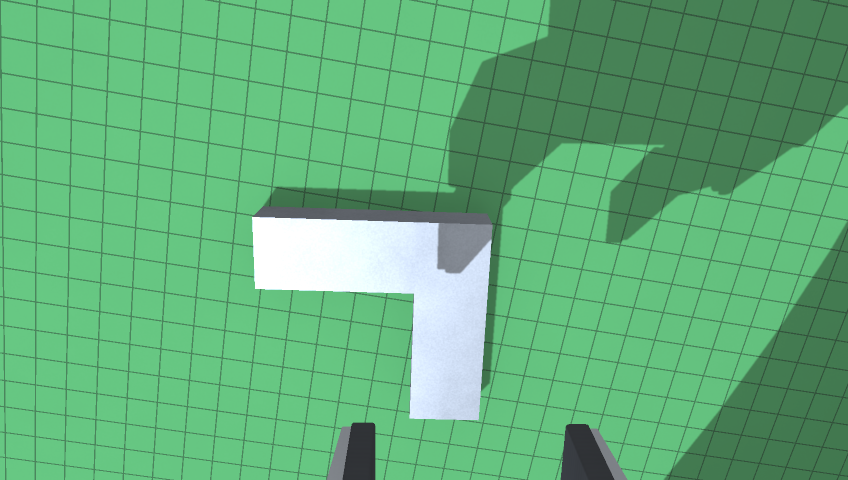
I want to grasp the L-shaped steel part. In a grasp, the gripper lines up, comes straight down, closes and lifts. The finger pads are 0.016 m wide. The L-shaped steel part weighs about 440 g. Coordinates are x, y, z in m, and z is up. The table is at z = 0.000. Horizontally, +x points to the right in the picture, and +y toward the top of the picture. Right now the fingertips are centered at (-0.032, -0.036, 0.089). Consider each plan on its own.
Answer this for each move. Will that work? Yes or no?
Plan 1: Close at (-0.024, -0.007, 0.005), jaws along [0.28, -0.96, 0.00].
No
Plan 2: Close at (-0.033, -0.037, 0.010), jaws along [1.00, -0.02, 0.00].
Yes
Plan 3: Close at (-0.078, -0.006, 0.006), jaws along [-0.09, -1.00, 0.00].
Yes
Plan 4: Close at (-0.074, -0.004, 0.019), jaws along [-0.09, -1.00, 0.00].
No
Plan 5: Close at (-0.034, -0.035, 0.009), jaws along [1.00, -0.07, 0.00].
Yes
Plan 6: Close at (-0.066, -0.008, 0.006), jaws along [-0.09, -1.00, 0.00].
Yes
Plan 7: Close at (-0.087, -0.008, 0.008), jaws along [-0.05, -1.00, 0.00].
Yes
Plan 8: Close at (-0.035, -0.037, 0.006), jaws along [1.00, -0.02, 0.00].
Yes
